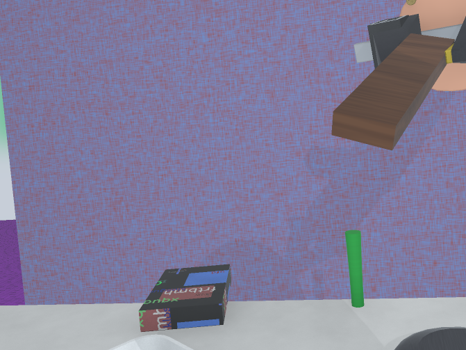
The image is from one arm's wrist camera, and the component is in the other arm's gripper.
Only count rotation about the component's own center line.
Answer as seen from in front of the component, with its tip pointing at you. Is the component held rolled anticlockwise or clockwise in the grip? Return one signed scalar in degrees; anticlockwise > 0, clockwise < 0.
-19
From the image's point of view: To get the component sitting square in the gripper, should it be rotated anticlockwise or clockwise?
anticlockwise
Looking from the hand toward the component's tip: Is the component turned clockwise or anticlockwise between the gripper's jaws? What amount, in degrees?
19 degrees anticlockwise
